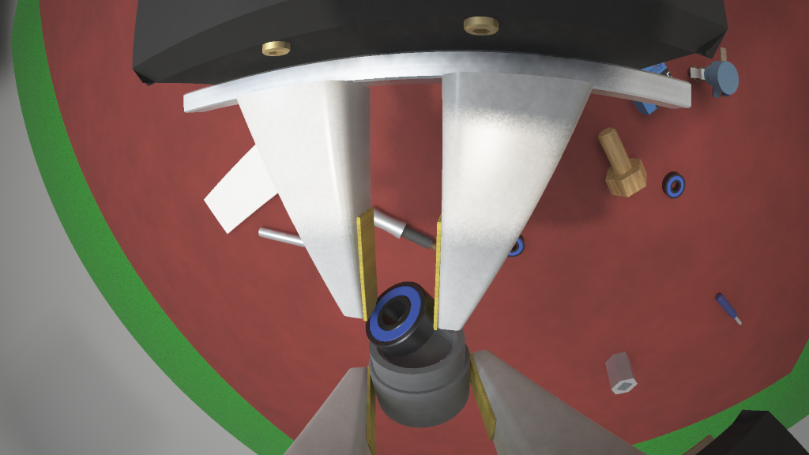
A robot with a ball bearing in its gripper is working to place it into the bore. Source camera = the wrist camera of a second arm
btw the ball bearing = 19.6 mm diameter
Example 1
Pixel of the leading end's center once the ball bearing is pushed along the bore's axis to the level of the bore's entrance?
(409, 338)
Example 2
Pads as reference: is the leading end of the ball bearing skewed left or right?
Right
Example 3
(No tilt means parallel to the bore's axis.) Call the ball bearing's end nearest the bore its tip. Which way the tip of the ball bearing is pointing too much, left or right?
It points too much to the right.
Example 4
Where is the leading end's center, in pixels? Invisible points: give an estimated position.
(407, 323)
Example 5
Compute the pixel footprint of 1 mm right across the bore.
3.6
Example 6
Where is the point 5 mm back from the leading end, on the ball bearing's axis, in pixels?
(396, 314)
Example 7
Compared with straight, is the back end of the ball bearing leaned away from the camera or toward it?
Toward the camera
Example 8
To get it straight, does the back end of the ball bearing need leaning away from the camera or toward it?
Away from the camera
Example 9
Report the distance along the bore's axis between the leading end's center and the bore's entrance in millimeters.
6 mm
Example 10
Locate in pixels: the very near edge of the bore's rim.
(420, 364)
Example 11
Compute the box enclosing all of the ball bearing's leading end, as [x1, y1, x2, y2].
[378, 292, 438, 356]
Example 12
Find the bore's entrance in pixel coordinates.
(416, 338)
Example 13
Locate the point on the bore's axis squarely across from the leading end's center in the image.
(414, 322)
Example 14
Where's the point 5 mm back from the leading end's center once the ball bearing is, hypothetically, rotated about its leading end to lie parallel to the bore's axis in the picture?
(405, 308)
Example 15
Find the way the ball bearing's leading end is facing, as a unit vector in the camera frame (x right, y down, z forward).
[0.58, 0.64, 0.51]
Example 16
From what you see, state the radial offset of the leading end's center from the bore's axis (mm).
2
